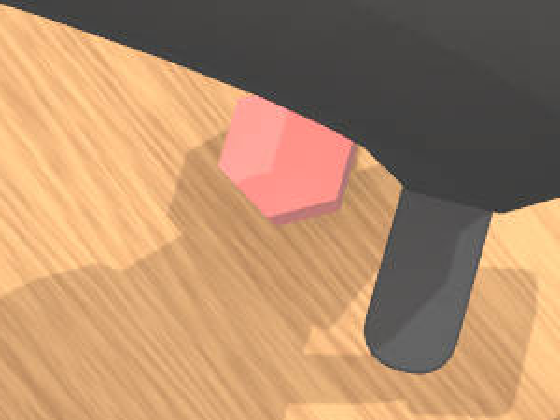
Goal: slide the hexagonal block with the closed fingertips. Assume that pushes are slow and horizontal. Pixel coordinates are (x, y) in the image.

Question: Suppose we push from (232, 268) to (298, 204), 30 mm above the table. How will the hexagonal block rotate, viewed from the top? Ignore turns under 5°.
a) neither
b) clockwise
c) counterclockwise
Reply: c
